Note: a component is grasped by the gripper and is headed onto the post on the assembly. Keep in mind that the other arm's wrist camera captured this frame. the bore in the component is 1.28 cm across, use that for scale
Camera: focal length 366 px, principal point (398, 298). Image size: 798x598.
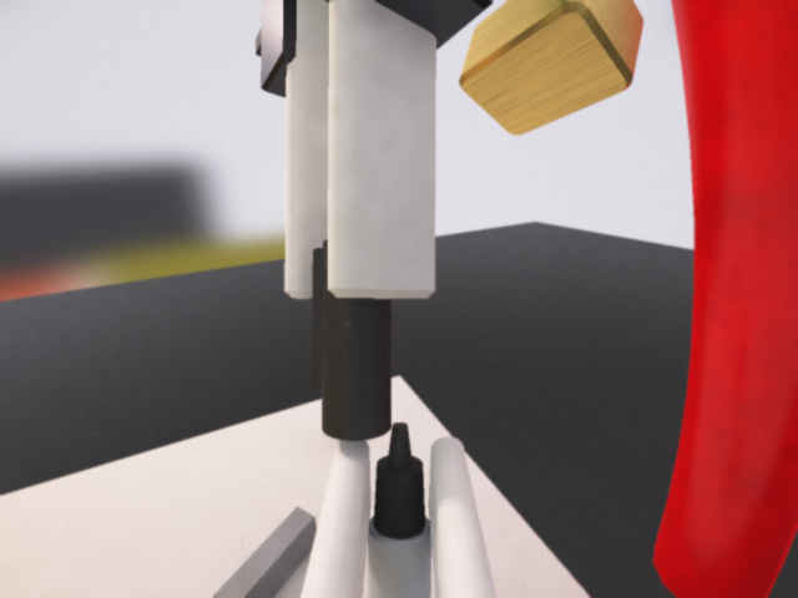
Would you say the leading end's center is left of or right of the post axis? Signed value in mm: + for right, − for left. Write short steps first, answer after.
Leading end at (357, 428), post at (400, 424)
Gap along the axis ≈ 0.2 mm
Pushed straight on, it lands at (357, 429)
Its miss has a component of 43.0 px left
Scale that way ≈ 4.6 px/mm
Offset = 43.0 / 4.6 = 9.3 mm
Answer: -9.3
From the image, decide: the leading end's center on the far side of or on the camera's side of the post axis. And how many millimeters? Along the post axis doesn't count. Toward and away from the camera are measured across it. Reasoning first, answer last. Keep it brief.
Leading end at (357, 428), post at (400, 424)
Gap along the axis ≈ 0.2 mm
Pushed straight on, it lands at (357, 429)
Its miss has a component of 3.7 px towards the camera
Scale that way ≈ 1.58 px/mm
Offset = 3.7 / 1.58 = 2.3 mm
Answer: camera's side, 2.3 mm
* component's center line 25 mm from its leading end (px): (357, 311)
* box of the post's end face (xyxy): [392, 422, 407, 427]
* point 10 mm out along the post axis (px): (400, 379)
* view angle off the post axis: 71 degrees
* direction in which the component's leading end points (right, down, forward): [-0.01, 1.00, 0.00]
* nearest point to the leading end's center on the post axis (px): (400, 424)
